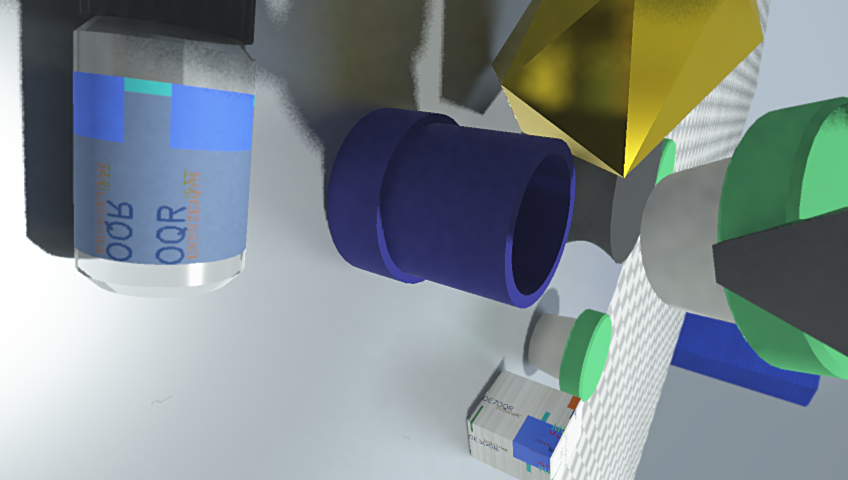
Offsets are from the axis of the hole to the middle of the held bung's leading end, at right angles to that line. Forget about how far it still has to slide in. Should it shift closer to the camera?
Yes

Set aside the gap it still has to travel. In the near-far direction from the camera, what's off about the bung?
It's too far from the camera.

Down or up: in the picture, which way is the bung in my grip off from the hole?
up

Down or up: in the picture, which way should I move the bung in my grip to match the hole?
down

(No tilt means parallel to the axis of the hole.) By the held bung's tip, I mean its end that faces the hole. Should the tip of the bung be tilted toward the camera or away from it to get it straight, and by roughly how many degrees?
Toward the camera, 27°

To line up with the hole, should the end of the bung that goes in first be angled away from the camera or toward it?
toward

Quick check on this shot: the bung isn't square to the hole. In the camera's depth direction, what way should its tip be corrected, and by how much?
Toward the camera, 27°

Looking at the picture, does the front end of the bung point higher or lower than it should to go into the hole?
lower
